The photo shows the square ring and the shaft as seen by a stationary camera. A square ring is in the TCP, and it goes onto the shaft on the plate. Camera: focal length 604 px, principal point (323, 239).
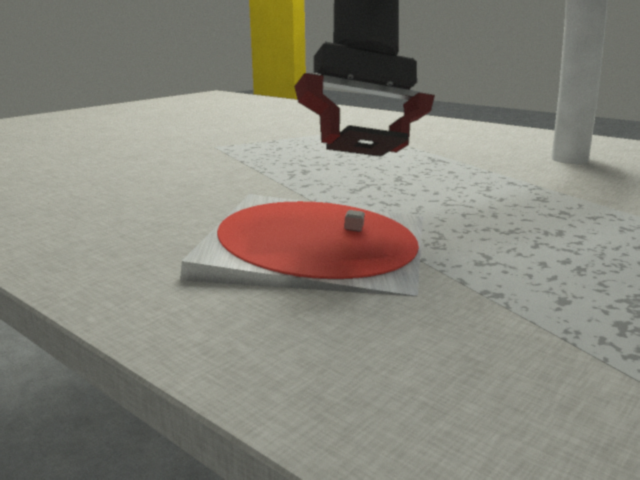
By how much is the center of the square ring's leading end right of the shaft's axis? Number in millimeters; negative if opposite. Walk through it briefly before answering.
Leading end at (366, 144), shaft at (355, 212)
Gap along the axis ≈ 56.8 mm
Pushed straight on, it lands at (358, 212)
Its miss has a component of 3.5 px right
Scale that way ≈ 1.22 px/mm
Offset = 3.5 / 1.22 = 2.9 mm
Answer: 2.9
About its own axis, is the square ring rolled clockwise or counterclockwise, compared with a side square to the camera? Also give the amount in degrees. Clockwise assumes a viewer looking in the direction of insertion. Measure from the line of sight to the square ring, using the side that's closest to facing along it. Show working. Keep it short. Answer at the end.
Across its leading end, its midline runs from (336, 140) to (395, 148)
Square to the camera, that would run from (334, 144) to (398, 144)
So it's rolled about 23° counterclockwise
Answer: Counterclockwise, 23°
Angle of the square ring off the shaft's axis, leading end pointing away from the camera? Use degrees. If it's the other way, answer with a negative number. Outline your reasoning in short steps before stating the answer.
If it were straight, the square ring would be seen about 77° from end-on
It's seen about 108° from end-on
Its back end leans 108 - 77 = 31° away from the camera, so its leading end points toward the camera
Answer: -31
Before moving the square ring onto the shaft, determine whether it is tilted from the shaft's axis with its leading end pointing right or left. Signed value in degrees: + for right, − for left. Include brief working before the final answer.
Leading end at (366, 144)
10 mm back along its center line: (366, 132)
If it were straight, that would be at (367, 132)
The difference has a component of 1.2 px left
At about 1.27 px/mm, that's 1.2 / 1.27 = 0.9 mm
Its back end leans asin(0.9 / 10) = 5° that way, so its leading end points right
Answer: 5
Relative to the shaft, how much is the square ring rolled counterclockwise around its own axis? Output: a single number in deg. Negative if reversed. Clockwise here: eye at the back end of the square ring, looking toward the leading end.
28
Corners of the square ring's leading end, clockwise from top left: (325, 149), (348, 130), (409, 138), (381, 157)
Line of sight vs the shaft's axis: 71°
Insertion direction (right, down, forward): [-0.08, 0.93, 0.37]
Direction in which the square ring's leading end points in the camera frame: [-0.02, 0.99, -0.16]
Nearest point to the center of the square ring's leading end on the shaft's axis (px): (362, 144)
